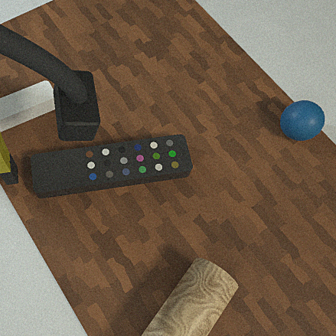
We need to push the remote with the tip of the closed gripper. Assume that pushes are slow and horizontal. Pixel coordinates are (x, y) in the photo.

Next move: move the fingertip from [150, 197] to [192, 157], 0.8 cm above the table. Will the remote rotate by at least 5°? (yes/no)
yes
